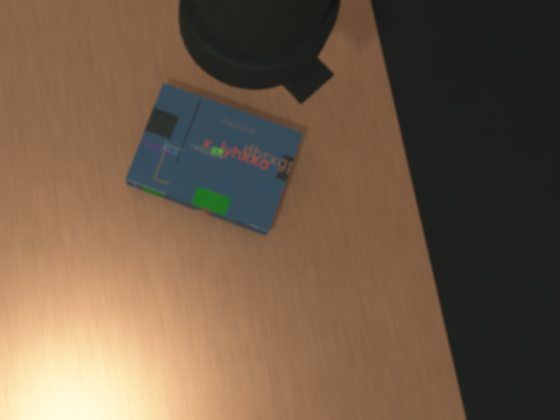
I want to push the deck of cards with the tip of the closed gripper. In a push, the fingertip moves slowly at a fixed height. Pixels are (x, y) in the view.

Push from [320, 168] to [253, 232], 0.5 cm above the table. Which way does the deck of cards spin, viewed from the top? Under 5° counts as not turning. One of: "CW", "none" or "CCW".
CW
